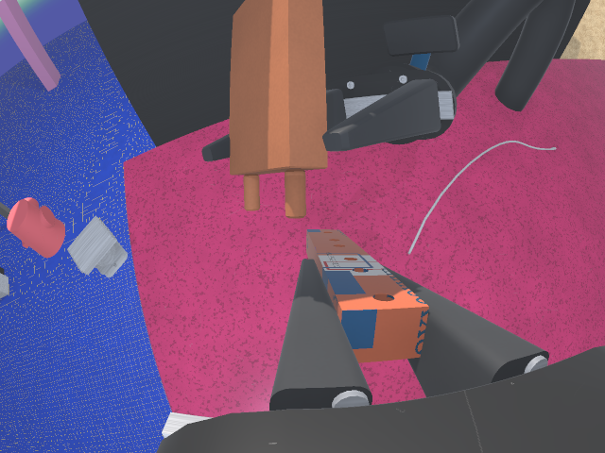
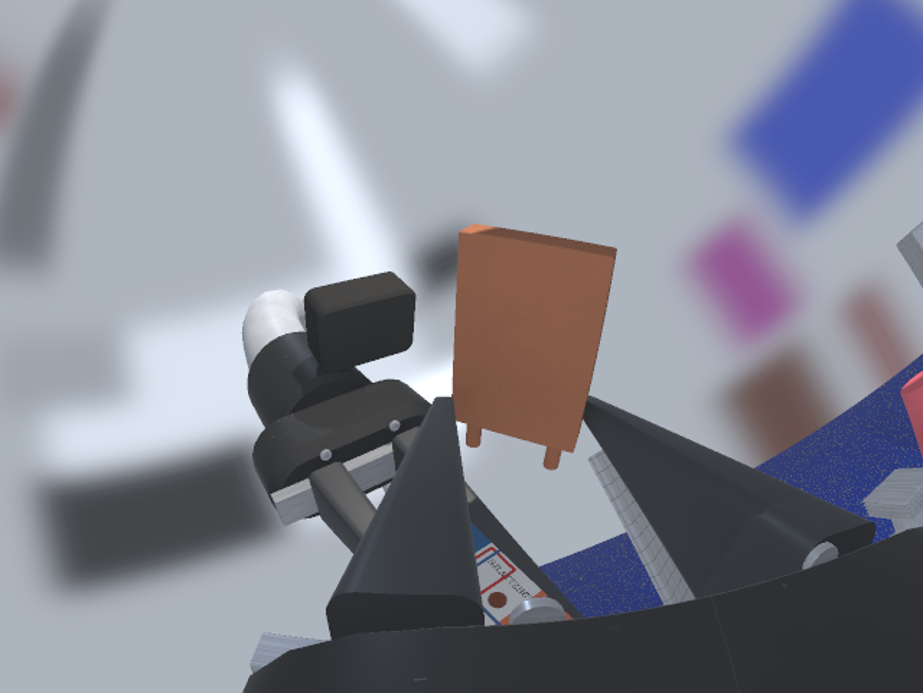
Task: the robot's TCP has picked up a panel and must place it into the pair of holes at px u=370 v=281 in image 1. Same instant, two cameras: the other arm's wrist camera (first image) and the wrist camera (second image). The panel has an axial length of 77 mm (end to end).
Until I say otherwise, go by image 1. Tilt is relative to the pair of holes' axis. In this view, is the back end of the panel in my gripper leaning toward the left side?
Yes
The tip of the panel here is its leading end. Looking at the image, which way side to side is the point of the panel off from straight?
Right
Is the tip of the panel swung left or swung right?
It's swung right.
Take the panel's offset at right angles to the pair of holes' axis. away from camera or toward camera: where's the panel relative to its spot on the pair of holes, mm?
toward camera, 4 mm
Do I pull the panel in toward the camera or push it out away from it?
Push it out away from the camera, 4 mm.
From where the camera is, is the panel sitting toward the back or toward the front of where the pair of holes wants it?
front
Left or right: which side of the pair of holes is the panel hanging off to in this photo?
left
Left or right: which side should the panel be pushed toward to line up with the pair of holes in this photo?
right
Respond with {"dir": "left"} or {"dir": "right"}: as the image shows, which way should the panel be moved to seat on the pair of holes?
{"dir": "right"}
